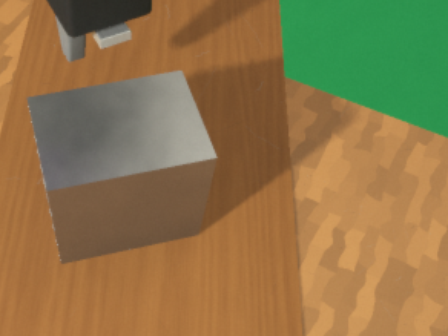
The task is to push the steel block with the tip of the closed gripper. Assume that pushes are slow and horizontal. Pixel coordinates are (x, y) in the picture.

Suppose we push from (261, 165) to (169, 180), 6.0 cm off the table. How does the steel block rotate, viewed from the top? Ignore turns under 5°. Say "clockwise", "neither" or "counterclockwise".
clockwise
